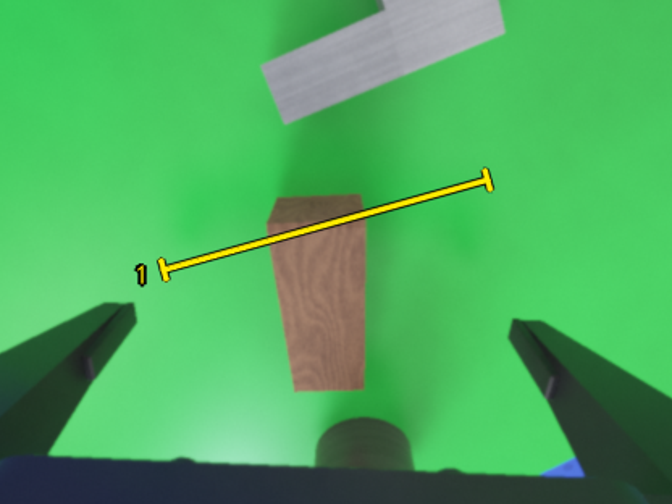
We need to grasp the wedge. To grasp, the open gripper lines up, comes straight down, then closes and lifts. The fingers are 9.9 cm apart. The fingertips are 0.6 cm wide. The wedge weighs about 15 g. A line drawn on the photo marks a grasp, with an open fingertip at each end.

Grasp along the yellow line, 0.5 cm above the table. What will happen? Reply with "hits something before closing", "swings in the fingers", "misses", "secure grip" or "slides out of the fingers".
secure grip
